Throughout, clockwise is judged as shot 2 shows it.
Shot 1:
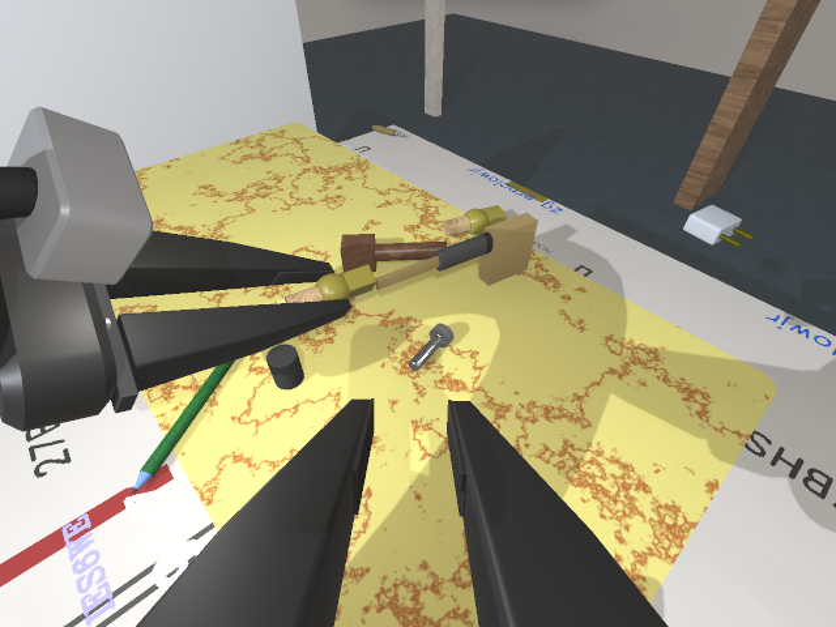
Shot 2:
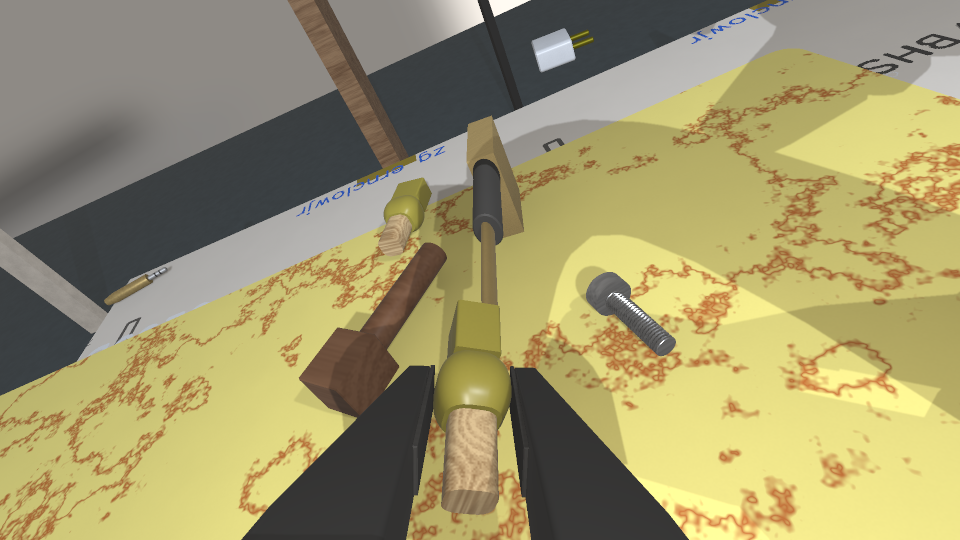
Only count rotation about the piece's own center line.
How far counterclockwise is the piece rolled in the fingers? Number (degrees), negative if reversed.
-11
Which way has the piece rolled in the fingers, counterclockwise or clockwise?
clockwise
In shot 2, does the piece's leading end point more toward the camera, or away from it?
away
